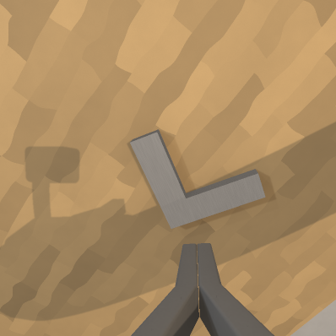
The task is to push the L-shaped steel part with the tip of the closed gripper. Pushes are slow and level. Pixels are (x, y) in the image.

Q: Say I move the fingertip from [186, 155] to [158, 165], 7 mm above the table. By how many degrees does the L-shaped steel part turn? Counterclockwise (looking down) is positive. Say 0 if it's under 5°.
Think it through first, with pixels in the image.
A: In the image, it goes mostly left.
The center of mass is at [191, 187].
The push's line passes above the center of mass.
Pushing left, above the center of mass, turns it counterclockwise.
Answer: 18
